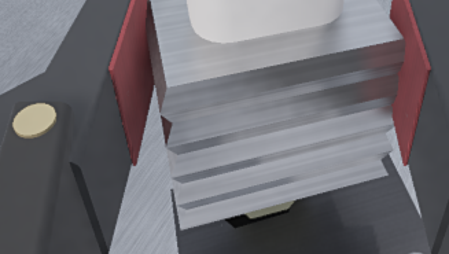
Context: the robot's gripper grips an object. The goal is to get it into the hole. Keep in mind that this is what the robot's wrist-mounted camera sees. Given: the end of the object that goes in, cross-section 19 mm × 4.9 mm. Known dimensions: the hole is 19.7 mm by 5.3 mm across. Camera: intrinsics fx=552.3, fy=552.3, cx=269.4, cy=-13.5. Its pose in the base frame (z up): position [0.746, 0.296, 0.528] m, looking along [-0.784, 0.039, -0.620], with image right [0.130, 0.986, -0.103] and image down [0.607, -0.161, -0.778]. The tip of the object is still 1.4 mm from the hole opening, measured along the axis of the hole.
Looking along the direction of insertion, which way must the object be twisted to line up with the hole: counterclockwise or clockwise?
clockwise

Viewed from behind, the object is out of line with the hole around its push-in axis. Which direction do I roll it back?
Clockwise

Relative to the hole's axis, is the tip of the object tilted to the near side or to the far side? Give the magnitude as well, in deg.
1 degree to the near side

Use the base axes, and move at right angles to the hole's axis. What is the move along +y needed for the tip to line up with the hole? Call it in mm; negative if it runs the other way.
-2

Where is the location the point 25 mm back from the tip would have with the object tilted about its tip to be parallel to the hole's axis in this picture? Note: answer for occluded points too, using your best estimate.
x=254, y=139

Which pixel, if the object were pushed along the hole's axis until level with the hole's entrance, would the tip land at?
x=268, y=210

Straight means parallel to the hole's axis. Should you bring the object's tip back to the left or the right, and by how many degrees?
The right, 6°

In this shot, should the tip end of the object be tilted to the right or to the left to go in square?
It should be tilted to the right.

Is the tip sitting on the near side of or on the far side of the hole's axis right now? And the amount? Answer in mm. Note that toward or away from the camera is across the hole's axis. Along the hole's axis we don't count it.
1 mm to the near side

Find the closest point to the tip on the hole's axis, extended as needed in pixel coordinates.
x=258, y=206

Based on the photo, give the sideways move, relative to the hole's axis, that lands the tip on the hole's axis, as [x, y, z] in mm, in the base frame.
[-0.4, -2.0, 0.0]

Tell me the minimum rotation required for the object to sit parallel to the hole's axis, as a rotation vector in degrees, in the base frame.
[6, 1, 0]

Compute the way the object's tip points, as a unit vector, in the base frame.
[0.02, -0.11, -0.99]

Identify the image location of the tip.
x=267, y=206

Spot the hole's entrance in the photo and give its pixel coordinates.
x=259, y=209

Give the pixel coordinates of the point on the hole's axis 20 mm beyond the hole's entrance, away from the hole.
x=248, y=158

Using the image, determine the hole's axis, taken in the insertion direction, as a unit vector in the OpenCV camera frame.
[0.10, 0.78, 0.62]
